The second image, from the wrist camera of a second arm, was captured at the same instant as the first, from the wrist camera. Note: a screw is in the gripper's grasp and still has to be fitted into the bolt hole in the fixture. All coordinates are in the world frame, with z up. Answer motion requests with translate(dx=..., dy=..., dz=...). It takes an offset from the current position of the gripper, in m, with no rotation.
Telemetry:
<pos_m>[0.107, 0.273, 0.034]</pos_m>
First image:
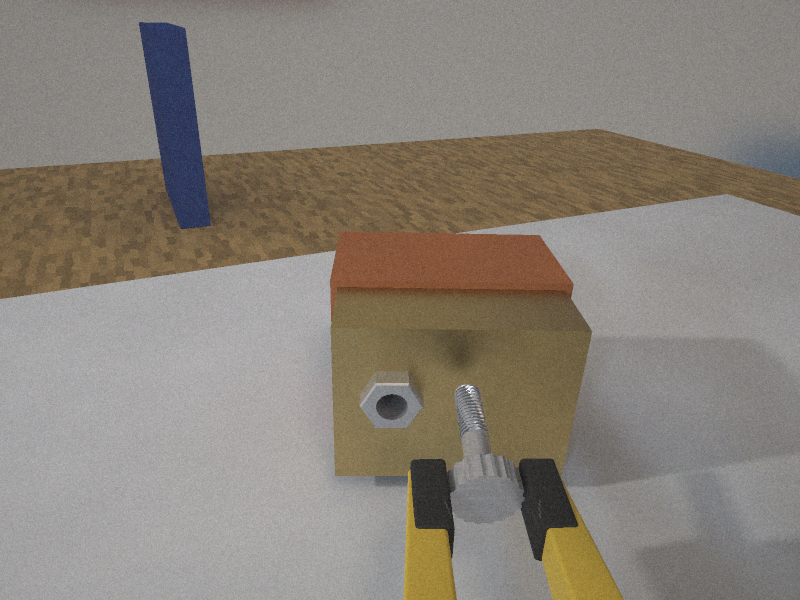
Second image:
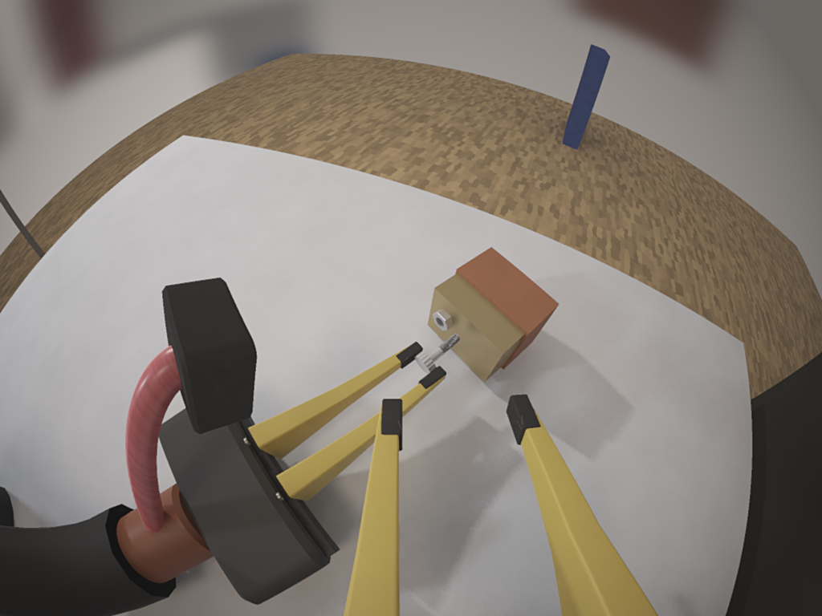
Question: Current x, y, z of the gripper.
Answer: [0.107, 0.273, 0.034]
